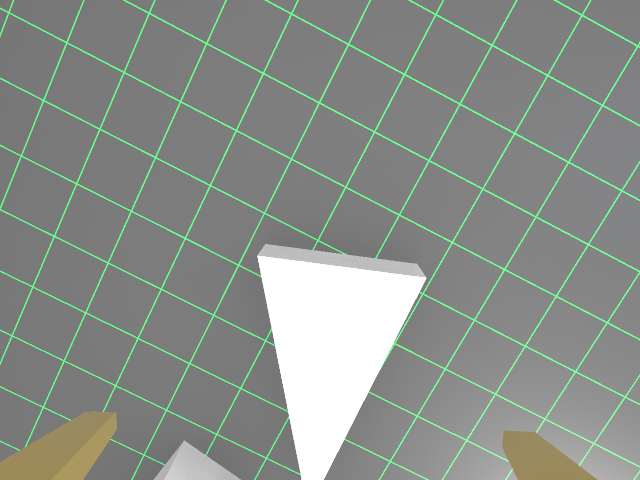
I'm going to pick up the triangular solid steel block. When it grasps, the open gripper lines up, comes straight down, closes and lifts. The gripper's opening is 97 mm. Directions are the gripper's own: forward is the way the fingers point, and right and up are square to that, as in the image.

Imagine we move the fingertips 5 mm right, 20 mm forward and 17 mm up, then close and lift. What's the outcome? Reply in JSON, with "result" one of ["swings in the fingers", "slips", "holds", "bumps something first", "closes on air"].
{"result": "holds"}

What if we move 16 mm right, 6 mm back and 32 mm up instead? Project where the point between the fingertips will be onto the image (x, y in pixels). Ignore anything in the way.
(380, 317)

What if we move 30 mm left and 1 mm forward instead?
(190, 421)

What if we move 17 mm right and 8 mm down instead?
(374, 461)

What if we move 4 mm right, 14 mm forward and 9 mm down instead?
(324, 431)
